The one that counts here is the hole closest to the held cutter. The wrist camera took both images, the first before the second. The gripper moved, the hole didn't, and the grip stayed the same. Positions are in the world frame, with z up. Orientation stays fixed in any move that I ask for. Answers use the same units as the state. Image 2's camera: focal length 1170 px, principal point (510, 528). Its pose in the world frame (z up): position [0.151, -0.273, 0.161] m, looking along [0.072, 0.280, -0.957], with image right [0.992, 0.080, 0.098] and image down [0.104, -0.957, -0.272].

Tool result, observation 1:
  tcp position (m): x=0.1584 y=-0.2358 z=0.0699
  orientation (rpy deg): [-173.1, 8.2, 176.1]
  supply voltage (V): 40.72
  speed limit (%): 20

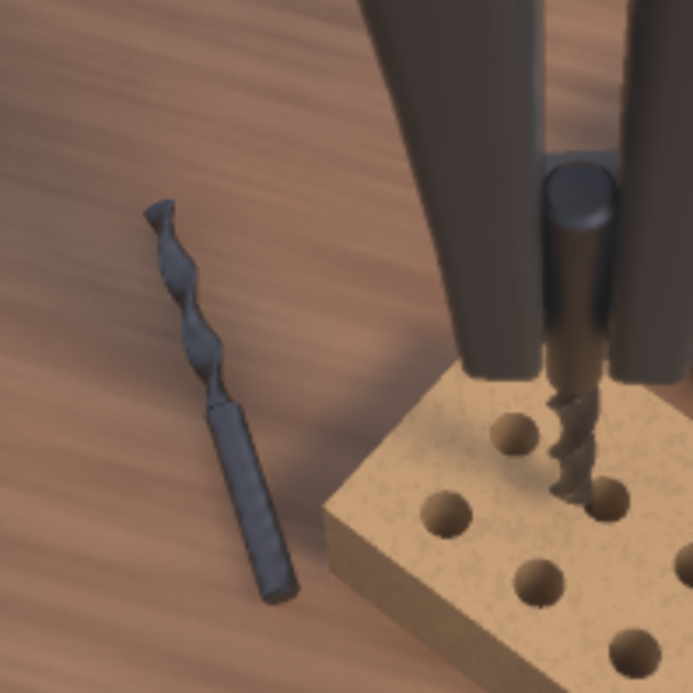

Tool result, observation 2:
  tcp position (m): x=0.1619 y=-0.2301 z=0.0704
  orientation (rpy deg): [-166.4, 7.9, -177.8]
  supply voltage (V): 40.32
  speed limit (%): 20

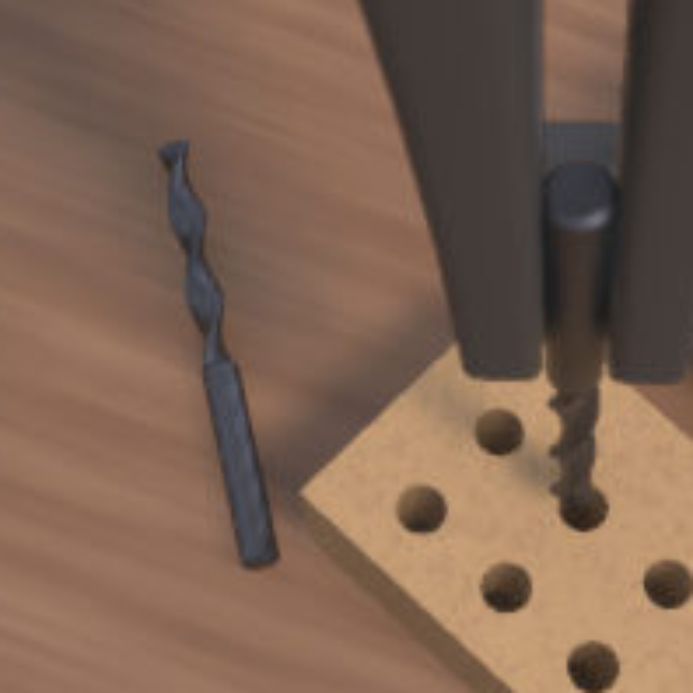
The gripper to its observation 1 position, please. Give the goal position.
x=0.1584 y=-0.2358 z=0.0699
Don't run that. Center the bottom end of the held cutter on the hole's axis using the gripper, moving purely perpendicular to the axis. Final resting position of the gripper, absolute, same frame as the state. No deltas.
x=0.1638 y=-0.2310 z=0.0704
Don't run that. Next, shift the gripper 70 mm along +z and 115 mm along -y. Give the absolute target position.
x=0.1619 y=-0.3451 z=0.1404
